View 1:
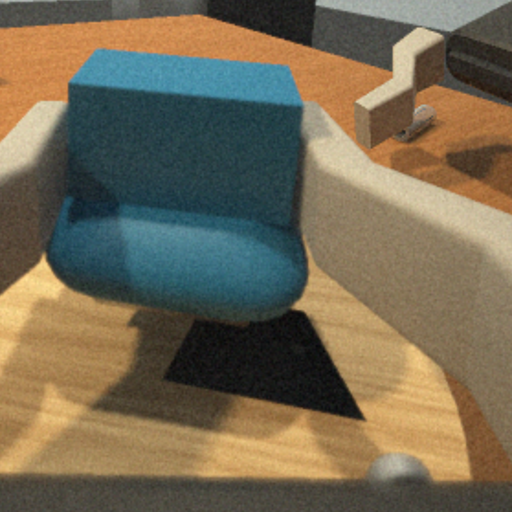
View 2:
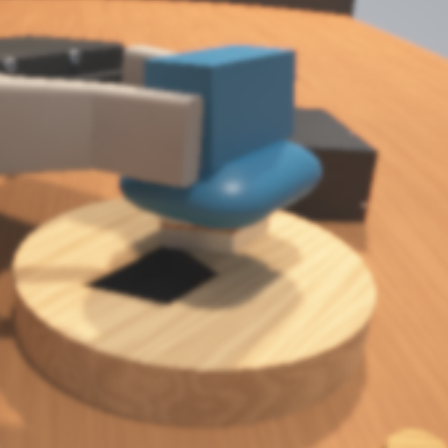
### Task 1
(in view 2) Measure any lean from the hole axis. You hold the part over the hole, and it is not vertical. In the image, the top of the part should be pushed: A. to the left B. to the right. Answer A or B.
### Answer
B

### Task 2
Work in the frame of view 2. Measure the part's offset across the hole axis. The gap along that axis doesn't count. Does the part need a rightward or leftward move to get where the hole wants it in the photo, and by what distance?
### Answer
Leftward, 17.2 mm

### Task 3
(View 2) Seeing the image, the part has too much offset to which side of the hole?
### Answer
The right

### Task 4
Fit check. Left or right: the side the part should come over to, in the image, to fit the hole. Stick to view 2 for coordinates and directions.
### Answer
Left

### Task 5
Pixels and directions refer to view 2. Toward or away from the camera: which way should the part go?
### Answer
Toward the camera

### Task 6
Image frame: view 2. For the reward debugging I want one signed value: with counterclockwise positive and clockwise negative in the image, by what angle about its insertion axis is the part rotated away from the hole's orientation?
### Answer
2°

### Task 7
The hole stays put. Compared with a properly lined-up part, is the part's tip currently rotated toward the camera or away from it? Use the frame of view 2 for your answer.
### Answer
The tip is rotated 2° toward the camera.
